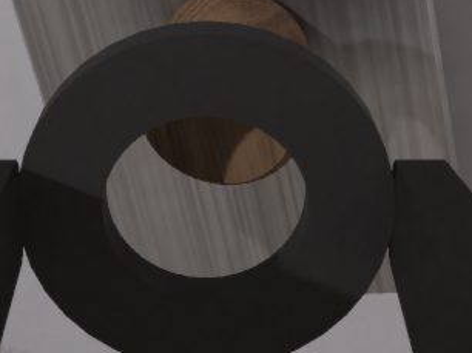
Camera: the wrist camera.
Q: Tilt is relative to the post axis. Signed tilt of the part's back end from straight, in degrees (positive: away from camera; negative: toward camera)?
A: -9°

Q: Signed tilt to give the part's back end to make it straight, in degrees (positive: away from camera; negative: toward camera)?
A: +9°

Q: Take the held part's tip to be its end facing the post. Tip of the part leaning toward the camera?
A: No

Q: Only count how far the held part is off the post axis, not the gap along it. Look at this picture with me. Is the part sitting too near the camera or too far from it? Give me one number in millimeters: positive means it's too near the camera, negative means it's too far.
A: -3 mm

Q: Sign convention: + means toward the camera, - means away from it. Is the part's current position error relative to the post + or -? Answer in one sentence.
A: The error is -.

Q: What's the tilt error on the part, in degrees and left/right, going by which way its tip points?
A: 7° left
